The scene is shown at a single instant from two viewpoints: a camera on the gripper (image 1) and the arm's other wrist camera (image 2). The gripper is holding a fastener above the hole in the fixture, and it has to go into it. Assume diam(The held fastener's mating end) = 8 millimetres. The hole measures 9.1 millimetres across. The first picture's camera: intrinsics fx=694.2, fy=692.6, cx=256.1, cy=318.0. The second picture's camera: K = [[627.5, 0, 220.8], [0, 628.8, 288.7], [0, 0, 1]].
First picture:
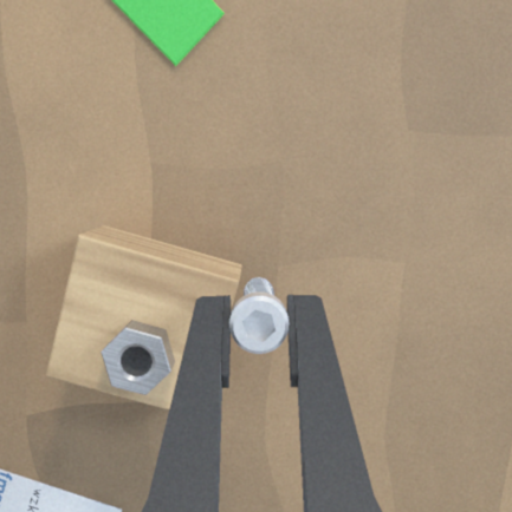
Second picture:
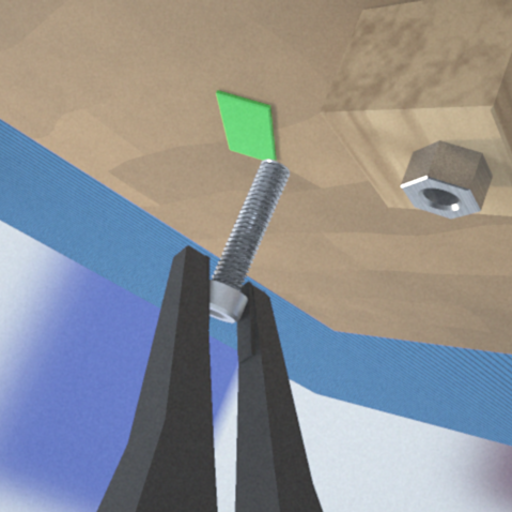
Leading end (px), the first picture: [258, 292]
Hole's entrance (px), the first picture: [135, 362]
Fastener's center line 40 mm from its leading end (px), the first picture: [259, 325]
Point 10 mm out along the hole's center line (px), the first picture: [129, 372]
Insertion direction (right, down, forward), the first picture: [0.00, -0.21, 0.98]
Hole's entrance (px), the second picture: [439, 199]
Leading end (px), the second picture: [276, 167]
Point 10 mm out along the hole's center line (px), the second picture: [427, 234]
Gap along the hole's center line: 9.2 mm
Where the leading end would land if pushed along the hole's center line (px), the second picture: [289, 136]
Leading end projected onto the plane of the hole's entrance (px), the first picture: [258, 286]
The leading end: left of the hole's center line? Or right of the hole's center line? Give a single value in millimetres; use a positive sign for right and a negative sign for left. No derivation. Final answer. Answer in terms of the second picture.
-40.9
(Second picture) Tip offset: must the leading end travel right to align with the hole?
Yes
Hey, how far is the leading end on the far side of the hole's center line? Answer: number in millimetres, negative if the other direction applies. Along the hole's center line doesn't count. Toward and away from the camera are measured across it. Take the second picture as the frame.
-5.3
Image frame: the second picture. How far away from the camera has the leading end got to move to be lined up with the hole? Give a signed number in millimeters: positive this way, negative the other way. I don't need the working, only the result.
5.3
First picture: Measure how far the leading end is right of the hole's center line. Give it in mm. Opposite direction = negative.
34.9
